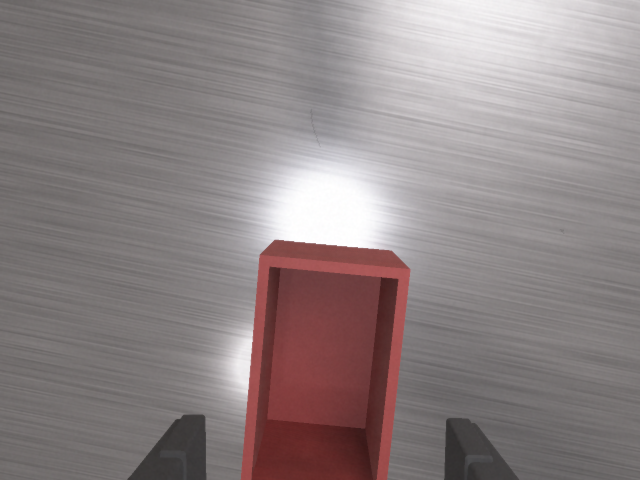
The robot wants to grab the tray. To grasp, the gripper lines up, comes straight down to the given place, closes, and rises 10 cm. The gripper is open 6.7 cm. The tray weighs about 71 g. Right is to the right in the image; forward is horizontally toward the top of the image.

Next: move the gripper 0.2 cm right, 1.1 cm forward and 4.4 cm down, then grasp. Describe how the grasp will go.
The fingers miss it, and close on air.

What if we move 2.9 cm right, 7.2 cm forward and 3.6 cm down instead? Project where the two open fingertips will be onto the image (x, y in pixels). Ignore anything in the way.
[312, 196] and [514, 198]

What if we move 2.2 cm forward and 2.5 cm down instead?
[223, 349] and [430, 352]

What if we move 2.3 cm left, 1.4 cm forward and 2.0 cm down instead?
[147, 382] and [360, 385]
